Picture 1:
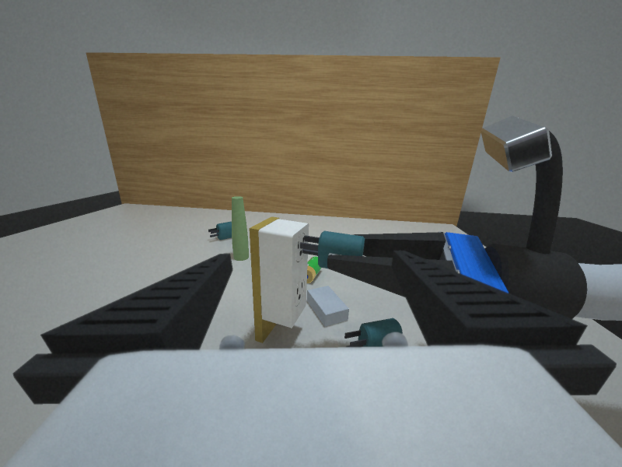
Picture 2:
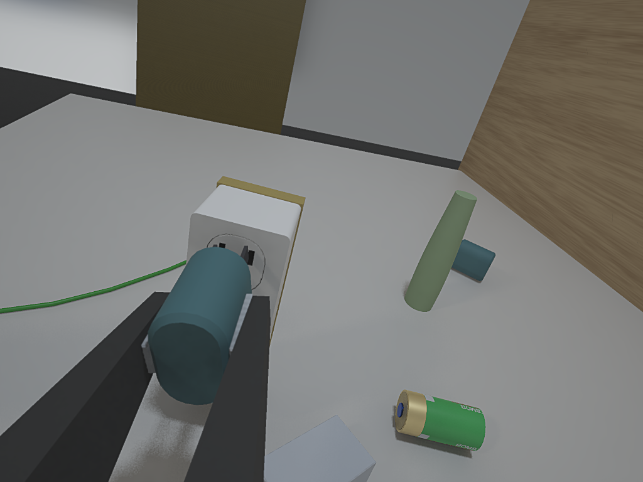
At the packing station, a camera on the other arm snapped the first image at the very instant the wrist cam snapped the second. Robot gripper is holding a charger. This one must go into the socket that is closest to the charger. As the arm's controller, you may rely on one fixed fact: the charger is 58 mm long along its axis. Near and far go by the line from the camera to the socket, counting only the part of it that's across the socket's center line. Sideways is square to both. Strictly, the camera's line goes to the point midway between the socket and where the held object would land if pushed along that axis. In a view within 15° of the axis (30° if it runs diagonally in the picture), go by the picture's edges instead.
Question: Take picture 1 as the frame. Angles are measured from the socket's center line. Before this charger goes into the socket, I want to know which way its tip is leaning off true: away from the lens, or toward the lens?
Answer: Toward the lens
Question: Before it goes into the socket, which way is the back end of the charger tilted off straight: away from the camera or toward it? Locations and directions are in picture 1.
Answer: The back end is tilted 4° away from the camera.
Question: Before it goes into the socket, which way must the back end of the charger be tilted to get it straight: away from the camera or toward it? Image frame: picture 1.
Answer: The back end must be tilted 4° toward the camera.
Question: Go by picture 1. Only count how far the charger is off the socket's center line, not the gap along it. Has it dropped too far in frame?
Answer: No
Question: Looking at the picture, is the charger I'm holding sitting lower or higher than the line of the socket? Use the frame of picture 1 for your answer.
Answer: higher
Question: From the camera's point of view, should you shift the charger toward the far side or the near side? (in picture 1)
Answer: The far side
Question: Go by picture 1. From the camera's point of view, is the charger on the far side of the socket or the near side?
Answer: The near side
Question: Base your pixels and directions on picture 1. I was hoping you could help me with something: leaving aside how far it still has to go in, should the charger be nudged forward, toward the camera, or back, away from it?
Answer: back
